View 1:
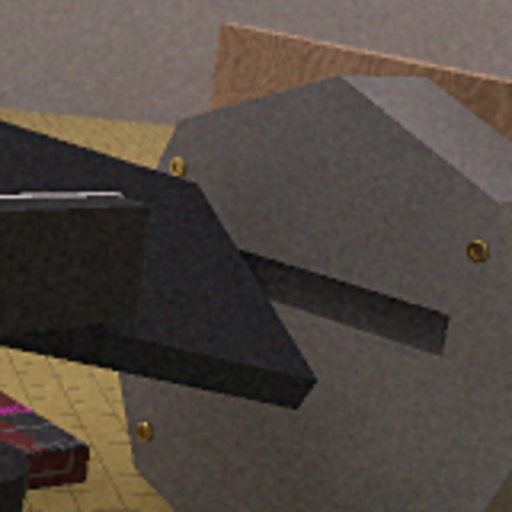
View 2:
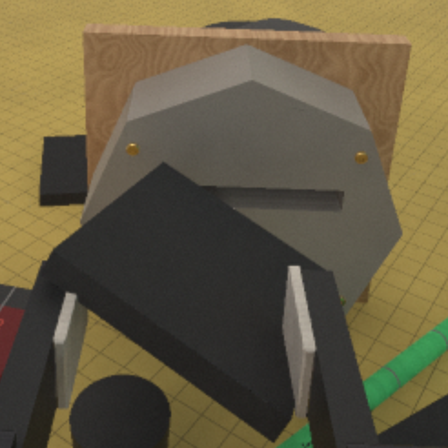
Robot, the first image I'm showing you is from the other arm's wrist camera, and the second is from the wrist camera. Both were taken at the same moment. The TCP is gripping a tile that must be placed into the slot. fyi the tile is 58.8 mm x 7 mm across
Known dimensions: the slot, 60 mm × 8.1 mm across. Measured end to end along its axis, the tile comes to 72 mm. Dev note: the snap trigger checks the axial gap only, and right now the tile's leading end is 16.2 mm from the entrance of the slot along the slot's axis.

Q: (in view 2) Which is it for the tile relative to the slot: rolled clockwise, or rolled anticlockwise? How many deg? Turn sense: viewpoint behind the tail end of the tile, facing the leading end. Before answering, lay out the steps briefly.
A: Across its leading end, its midline runs from (158, 170) to (321, 279)
Matched to the slot, that would run from (147, 208) to (336, 241)
So it's rolled about 26° clockwise
Final answer: 26° clockwise

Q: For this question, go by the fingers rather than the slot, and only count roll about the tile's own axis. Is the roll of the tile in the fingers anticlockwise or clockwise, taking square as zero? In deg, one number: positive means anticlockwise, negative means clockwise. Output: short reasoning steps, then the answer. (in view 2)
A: Across its leading end, its midline runs from (158, 170) to (321, 279)
Square in the fingers, that would run from (147, 211) to (336, 237)
So it's rolled about 28° clockwise
Final answer: -28

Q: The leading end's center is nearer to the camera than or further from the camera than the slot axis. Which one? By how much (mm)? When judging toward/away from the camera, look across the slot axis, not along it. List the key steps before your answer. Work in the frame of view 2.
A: View 2: leading end at (238, 223), slot at (250, 198)
View 1: leading end at (244, 290), slot at (316, 294)
Let g be the gap along the axis, d the offset away from view 2's camera, and s the offset to the right in view 2
s ≈ -4.6 mm
In view 2 it looks 7.3 mm out along the axis: 0.55 g + 0.83 d + 0.02 s = 7.3
In view 1 it looks -2.9 mm across the axis (down is positive): 0.97 d + 0.25 s = -2.9
Solving: g = 16.2 mm, d = -1.8 mm
Final answer: 1.8 mm nearer

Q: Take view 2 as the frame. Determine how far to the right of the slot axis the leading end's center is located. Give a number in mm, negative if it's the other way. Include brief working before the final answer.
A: Leading end at (238, 223), slot at (250, 198)
Gap along the axis ≈ 16.2 mm
Pushed straight in, it lands at (236, 194)
Its miss has a component of 14.3 px to the left
Scale that way ≈ 3.09 px/mm
Offset = 14.3 / 3.09 = 4.6 mm
Final answer: -4.6

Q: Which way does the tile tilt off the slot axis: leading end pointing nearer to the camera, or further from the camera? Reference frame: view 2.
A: Further

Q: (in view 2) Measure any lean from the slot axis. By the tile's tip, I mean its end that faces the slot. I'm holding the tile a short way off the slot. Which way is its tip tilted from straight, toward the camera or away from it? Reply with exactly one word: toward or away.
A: away

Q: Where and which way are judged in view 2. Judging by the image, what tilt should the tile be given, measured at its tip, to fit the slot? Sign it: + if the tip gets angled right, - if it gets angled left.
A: -14°

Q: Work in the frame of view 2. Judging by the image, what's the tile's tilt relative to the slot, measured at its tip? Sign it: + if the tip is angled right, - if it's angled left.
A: 14°
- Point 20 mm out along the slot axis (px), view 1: (251, 304)
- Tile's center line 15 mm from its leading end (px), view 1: (181, 272)
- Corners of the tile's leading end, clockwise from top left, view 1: (198, 183), (319, 381), (297, 410), (180, 211)
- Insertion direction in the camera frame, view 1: [0.61, -0.13, 0.78]
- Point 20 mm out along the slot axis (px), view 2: (254, 235)
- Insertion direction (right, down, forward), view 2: [0.02, -0.41, 0.91]
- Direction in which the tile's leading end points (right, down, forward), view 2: [0.28, -0.15, 0.95]
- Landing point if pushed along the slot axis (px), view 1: (297, 282)
